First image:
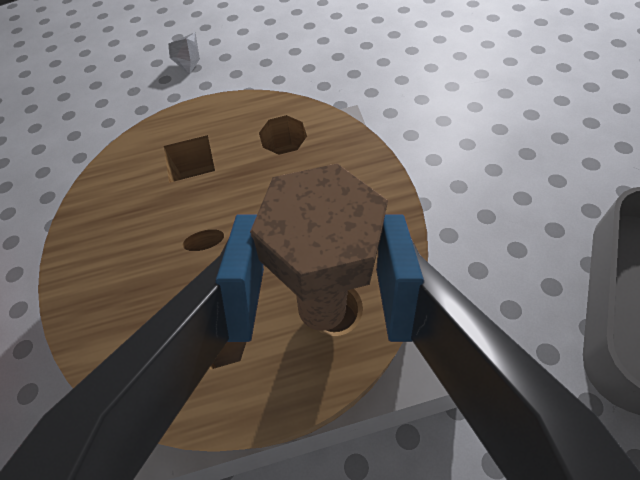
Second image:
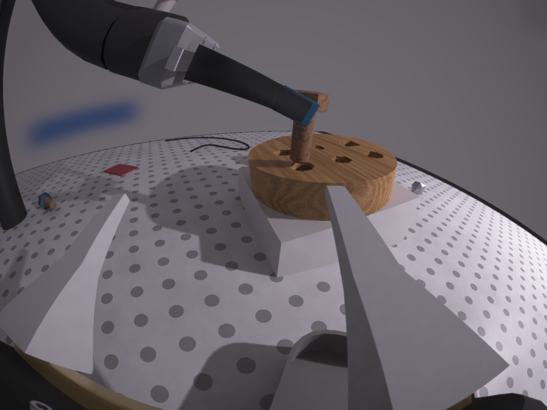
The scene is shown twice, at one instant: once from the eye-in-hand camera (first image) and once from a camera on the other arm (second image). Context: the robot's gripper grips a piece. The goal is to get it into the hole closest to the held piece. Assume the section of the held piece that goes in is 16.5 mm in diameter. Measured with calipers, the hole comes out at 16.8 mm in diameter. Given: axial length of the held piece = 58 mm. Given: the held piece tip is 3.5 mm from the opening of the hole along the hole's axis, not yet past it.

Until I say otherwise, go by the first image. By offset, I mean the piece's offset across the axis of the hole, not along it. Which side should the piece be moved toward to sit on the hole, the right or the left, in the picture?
right
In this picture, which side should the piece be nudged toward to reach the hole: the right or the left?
It should be nudged toward the right.
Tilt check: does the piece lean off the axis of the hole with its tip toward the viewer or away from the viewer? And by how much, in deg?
toward, 6.9 deg
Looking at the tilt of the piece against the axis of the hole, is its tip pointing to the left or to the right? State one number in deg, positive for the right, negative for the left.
-3.0
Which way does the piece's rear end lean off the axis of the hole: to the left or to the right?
right
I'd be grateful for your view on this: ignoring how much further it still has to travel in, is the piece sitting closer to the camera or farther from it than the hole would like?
closer
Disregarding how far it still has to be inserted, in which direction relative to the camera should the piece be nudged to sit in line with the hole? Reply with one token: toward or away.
away
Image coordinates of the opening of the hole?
(334, 307)
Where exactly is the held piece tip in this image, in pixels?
(321, 310)
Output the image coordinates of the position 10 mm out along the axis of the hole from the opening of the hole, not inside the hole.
(334, 299)
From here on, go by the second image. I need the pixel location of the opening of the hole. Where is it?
(302, 166)
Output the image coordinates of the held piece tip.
(299, 160)
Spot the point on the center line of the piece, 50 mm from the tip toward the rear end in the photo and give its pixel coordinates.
(306, 101)
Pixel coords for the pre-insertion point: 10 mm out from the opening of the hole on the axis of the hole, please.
(302, 154)
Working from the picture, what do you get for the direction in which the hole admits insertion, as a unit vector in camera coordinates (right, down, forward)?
[0.06, 0.85, 0.52]
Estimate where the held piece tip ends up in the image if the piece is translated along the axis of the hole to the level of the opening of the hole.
(299, 164)
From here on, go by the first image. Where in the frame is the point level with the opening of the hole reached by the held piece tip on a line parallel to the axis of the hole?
(322, 312)
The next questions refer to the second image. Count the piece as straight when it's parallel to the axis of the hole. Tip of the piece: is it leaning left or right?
Left.
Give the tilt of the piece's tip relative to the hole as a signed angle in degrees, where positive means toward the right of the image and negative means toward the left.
-7.5°
